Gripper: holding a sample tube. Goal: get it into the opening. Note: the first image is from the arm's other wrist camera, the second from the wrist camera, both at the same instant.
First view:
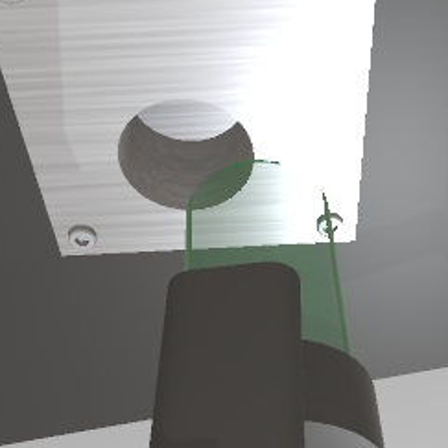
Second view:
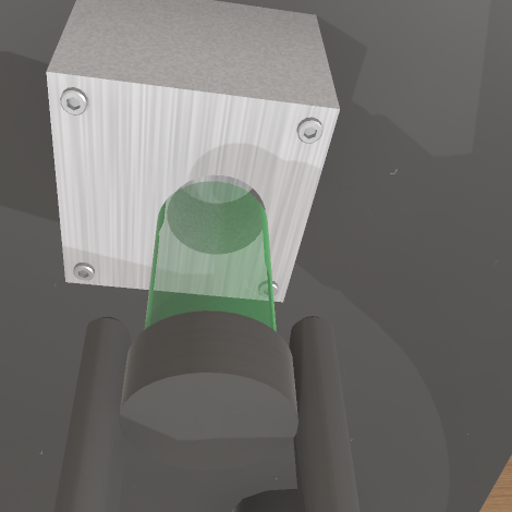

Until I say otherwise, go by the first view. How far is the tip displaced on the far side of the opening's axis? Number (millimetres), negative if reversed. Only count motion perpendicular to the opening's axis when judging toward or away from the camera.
-2.9

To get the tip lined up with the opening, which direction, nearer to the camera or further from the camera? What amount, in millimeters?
Further, 2.9 mm

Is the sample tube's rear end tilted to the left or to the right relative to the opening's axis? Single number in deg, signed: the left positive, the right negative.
0

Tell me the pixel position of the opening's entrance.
(186, 158)

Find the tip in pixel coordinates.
(258, 214)

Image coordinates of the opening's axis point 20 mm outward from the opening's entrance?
(184, 231)

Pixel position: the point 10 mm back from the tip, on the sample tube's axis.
(260, 255)

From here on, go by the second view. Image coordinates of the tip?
(212, 225)

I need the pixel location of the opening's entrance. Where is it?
(216, 217)

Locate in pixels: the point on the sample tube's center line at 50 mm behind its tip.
(209, 420)

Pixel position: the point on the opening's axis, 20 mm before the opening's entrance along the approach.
(215, 270)

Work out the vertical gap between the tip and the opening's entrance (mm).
19.0 mm

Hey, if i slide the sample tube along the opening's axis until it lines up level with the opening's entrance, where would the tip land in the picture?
(213, 174)

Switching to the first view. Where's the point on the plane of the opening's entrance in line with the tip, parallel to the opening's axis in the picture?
(253, 145)
